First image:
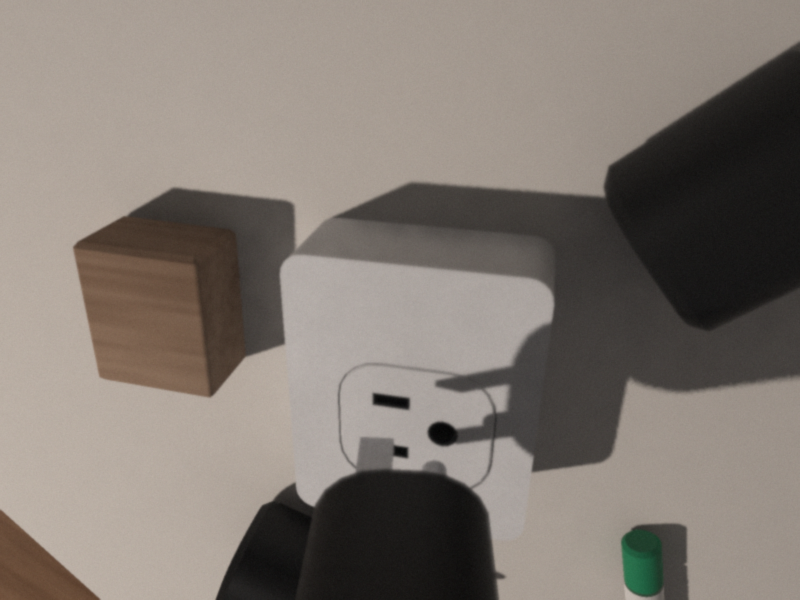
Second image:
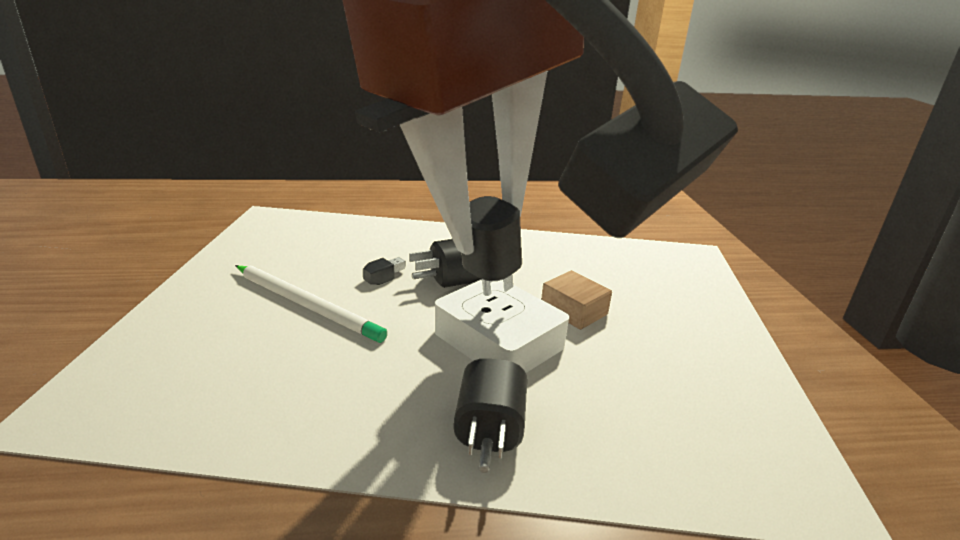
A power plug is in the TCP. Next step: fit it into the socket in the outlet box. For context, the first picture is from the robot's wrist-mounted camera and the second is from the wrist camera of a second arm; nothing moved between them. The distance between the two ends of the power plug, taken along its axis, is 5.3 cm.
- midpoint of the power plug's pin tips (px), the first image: (403, 467)
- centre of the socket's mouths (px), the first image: (414, 429)
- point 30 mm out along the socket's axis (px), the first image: (379, 539)
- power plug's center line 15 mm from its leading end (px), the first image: (400, 526)
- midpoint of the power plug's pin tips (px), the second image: (494, 289)
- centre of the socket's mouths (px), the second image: (493, 306)
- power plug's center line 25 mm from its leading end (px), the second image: (491, 253)
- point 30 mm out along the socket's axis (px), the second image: (496, 261)
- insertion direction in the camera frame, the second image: [-0.05, 0.87, 0.49]
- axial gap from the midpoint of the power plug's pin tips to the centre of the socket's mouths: 11.9 mm
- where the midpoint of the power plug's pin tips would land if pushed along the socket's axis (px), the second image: (493, 306)
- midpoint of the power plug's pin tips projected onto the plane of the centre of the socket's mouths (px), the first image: (415, 429)
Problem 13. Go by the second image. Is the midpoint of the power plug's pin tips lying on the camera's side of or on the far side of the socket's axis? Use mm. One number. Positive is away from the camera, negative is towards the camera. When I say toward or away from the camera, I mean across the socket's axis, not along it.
-0.3
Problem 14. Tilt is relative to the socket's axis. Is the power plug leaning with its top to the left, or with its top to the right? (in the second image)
Top to the left
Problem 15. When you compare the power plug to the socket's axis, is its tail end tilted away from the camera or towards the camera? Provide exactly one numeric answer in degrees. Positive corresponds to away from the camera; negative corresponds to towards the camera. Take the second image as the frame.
-8
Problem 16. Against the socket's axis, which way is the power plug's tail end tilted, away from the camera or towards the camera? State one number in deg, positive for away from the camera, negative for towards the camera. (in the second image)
-8
